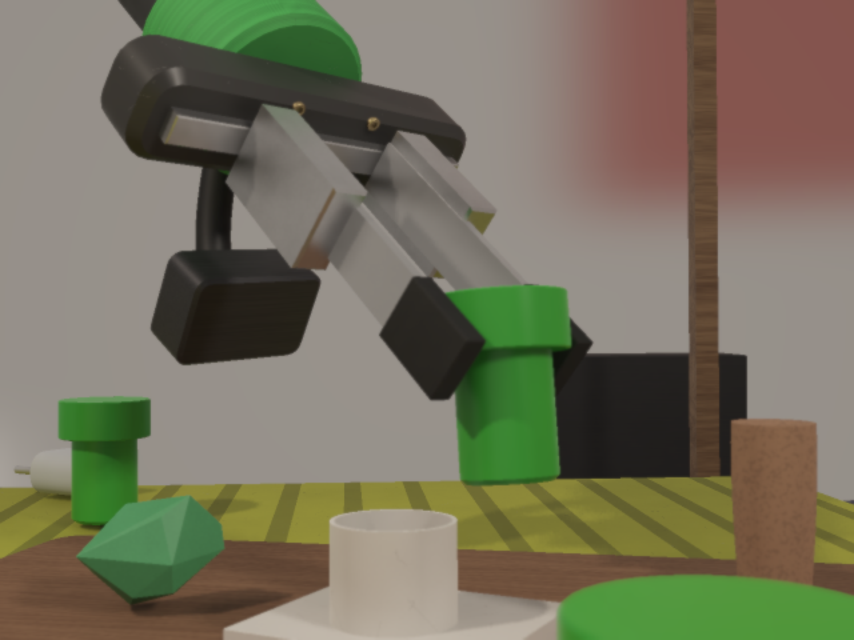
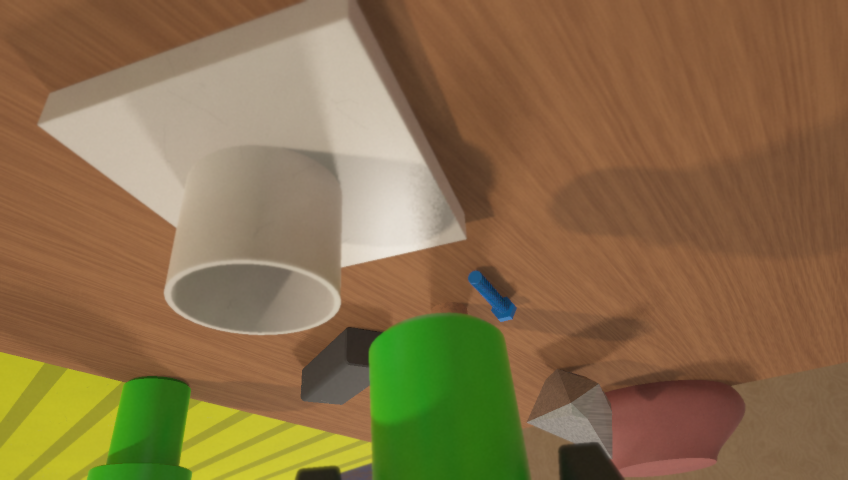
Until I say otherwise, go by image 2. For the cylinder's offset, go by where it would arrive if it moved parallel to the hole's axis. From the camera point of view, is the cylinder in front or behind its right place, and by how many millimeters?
Behind, 5.2 mm
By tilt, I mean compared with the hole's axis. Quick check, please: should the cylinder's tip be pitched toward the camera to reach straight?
Yes
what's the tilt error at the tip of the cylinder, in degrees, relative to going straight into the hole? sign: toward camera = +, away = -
-6°
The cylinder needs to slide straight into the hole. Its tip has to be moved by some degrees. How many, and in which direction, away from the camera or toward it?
6 degrees, toward the camera.
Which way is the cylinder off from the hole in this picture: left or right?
right
